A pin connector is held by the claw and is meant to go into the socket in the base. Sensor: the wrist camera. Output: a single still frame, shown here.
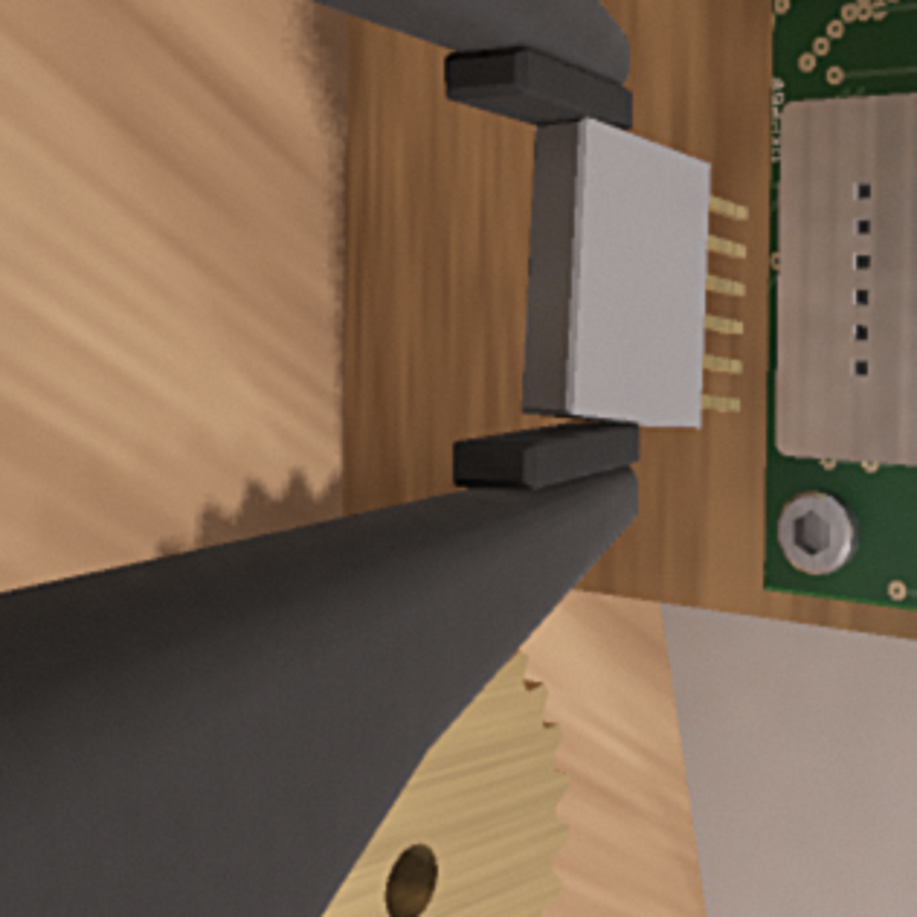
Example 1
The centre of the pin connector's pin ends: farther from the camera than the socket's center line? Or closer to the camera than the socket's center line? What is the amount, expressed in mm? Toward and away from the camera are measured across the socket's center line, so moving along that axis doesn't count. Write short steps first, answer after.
Tip at (738, 309), socket at (861, 279)
Gap along the axis ≈ 12.8 mm
Pushed straight in, it lands at (825, 309)
Its miss has a component of 35.6 px farther from the camera
Scale that way ≈ 12.54 px/mm
Offset = 35.6 / 12.54 = 2.8 mm
So: Farther, 2.8 mm

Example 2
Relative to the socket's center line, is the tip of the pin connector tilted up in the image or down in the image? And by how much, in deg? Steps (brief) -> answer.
Tip at (738, 309)
20 mm back along its center line: (558, 266)
If it were straight, that would be at (556, 309)
The difference has a component of 42.8 px up in the image
At about 18.25 px/mm, that's 42.8 / 18.25 = 2.3 mm
Its rear end leans asin(2.3 / 20) = 7° that way, so its tip points down in the image
So: Down, 7°
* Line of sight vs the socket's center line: 25°
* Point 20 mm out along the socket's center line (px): (720, 274)
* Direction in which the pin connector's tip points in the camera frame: [0.55, 0.10, 0.83]
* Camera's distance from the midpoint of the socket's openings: 10.9 cm
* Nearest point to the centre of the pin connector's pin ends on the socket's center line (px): (776, 276)
